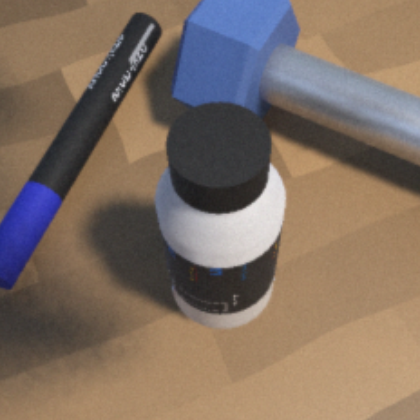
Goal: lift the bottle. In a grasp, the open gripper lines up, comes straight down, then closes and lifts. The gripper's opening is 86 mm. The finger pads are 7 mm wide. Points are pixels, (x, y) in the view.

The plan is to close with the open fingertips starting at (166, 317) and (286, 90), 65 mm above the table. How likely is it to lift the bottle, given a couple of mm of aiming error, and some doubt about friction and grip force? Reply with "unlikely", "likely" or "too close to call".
too close to call
